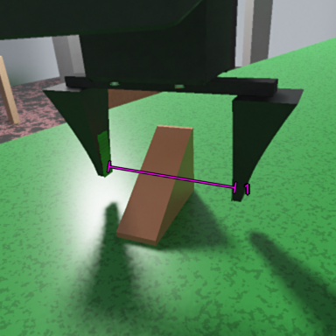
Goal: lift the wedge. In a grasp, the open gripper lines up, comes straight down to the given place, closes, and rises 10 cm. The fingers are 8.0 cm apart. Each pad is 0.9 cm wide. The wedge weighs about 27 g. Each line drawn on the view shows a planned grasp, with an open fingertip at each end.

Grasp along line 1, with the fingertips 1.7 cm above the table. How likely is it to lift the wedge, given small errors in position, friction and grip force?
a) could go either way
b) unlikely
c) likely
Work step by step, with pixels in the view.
Open fingertips: (108, 166) and (235, 187)
Way in: clear.
The fingers overlap it by 1.5 cm from their tips.
Width at the pads: 2.2 cm
Once gripped, the pads press on it head-on.
Weight: about 27 g
Center of mass: (164, 182), 0.2 cm horizontally from the middle of where it's gripped
The pads can hold that.
Answer: c
